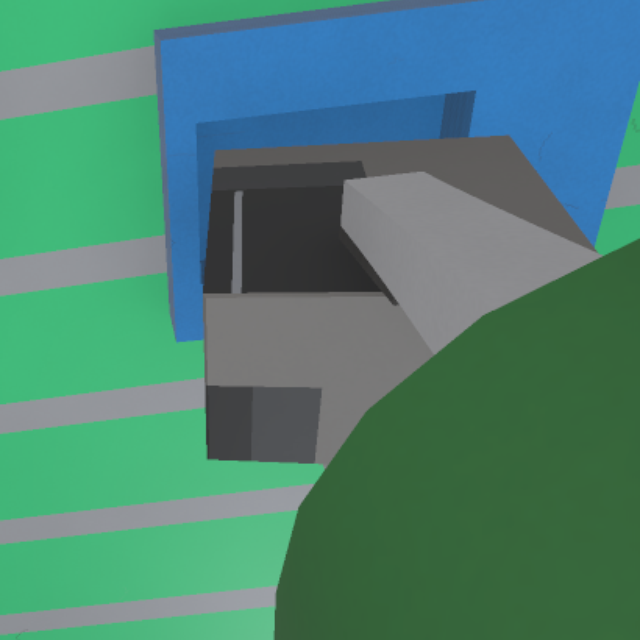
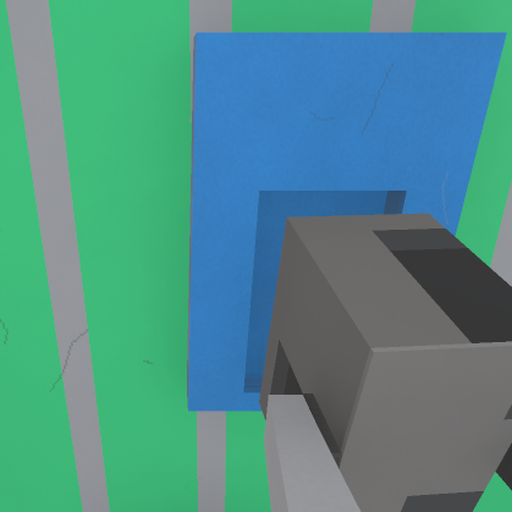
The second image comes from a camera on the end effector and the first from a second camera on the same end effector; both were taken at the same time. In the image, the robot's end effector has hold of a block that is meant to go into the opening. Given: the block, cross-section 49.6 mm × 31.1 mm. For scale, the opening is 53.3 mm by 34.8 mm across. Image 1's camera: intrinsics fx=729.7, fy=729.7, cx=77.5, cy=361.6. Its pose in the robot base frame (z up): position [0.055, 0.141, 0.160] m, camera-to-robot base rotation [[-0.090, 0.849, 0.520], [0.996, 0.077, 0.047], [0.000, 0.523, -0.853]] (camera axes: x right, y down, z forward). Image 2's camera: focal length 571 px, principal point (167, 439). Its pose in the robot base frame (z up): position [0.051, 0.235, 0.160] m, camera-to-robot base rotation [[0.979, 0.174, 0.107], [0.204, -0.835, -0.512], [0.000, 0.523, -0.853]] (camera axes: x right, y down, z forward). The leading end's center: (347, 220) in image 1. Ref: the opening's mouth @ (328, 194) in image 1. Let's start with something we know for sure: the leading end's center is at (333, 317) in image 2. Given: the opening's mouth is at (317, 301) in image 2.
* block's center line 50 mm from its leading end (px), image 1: (386, 386)
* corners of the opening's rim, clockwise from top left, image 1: (195, 123), (476, 90), (449, 258), (200, 284)
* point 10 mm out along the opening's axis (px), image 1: (343, 210)
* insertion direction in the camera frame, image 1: [0.00, -0.52, 0.85]
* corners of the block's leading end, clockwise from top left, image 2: (287, 218), (425, 214), (369, 393), (260, 399)
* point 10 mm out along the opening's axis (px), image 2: (326, 314)
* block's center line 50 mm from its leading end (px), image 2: (420, 461)
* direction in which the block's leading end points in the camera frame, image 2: [-0.09, -0.67, 0.73]
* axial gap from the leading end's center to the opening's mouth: 12 mm
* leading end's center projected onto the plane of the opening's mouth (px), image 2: (321, 301)
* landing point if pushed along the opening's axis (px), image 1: (328, 199)

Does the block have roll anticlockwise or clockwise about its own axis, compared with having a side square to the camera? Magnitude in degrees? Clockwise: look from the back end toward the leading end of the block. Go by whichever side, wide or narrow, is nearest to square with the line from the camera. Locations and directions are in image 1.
clockwise, 16.2°

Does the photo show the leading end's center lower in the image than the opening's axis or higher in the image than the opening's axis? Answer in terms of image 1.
lower

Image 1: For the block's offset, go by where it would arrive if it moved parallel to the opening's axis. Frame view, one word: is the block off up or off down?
down

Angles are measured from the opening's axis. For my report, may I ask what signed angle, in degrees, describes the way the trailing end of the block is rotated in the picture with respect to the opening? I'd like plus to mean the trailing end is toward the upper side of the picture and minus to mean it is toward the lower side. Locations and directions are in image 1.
-6.6°

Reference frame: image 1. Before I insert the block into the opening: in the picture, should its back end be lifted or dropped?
Lifted

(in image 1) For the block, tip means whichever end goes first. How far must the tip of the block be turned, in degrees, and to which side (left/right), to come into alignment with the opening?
10.2 degrees, left

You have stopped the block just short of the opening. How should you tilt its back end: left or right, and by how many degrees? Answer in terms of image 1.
Right, 10.2°
